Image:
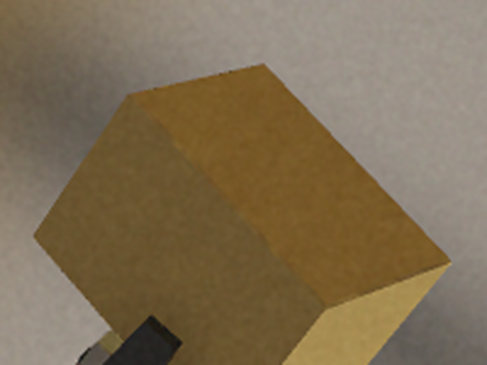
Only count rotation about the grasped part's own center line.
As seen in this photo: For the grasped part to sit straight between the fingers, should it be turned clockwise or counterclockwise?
counterclockwise
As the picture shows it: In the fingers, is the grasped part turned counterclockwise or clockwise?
clockwise
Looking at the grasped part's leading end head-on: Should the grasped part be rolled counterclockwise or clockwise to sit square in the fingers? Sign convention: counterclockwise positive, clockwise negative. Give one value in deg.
+13.4
